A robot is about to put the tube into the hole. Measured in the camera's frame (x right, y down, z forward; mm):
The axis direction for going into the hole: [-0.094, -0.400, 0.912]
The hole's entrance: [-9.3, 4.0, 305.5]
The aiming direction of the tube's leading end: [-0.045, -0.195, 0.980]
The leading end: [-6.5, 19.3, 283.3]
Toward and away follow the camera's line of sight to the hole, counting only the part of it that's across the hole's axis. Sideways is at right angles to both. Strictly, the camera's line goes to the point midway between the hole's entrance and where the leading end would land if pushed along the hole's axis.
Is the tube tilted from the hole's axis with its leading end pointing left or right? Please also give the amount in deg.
right, 1°
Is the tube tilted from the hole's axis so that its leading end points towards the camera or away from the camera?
away
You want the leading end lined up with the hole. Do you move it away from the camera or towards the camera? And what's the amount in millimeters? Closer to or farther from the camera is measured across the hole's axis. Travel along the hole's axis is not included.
towards, 5 mm
